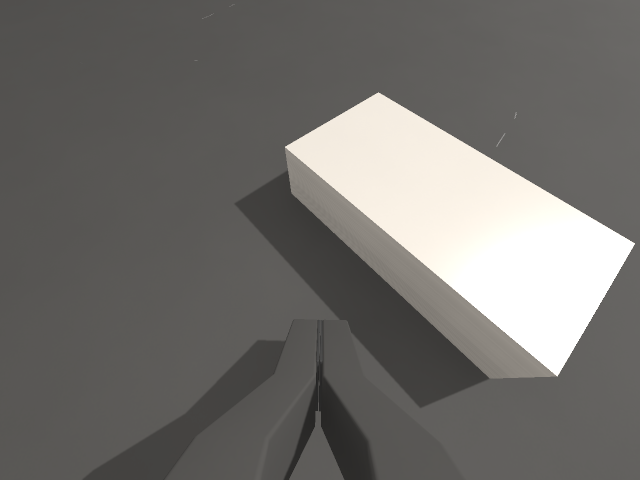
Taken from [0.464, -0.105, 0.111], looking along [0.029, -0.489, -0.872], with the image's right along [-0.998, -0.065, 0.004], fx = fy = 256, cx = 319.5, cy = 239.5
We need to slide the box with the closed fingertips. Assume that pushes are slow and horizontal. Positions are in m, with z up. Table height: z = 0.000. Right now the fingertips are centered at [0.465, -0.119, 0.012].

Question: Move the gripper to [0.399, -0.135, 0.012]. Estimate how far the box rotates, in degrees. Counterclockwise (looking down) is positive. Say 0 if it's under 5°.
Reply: 21
